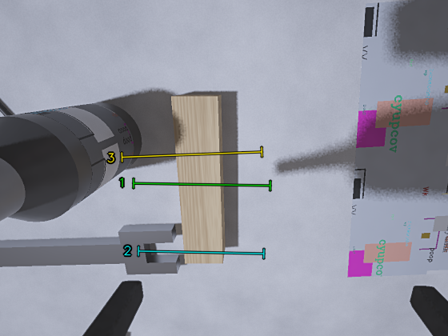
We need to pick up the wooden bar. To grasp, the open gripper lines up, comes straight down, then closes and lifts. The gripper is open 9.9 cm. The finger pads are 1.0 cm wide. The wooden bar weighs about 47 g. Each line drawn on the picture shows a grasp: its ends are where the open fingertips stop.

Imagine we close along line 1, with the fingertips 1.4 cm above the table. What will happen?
It's held firmly, and lifts cleanly.
